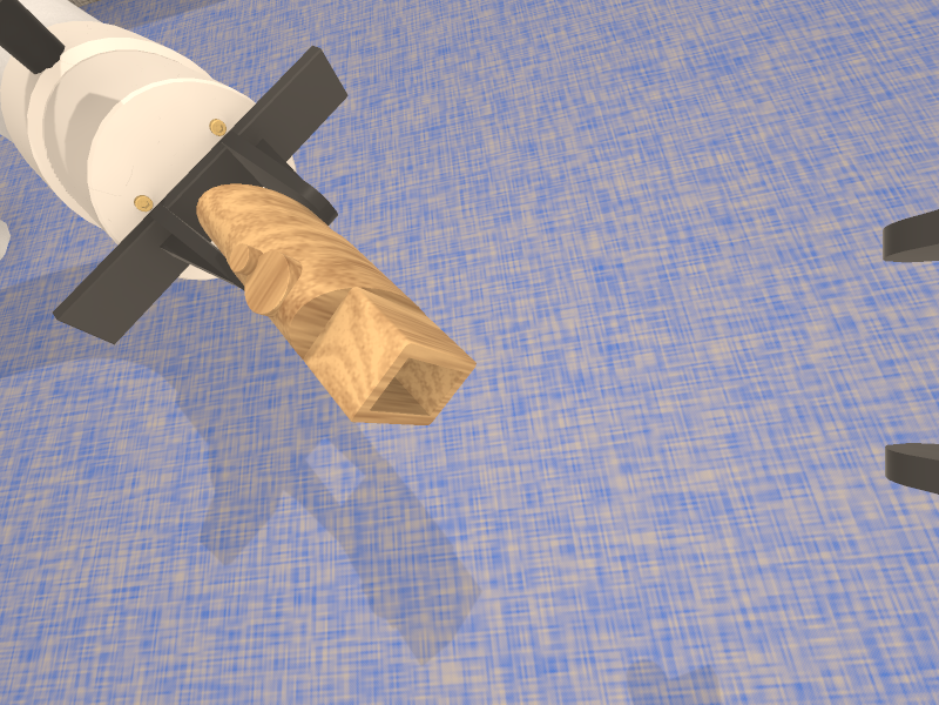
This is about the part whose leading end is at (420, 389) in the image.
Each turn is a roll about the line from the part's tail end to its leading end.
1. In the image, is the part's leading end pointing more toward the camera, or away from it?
toward
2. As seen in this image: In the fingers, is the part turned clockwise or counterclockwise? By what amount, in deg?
17 deg counterclockwise
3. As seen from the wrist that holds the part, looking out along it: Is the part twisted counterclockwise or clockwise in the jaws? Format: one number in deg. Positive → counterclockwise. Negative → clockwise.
-17
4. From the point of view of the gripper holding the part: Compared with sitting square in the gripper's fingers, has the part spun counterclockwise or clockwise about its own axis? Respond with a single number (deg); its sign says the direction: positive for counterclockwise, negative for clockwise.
-17
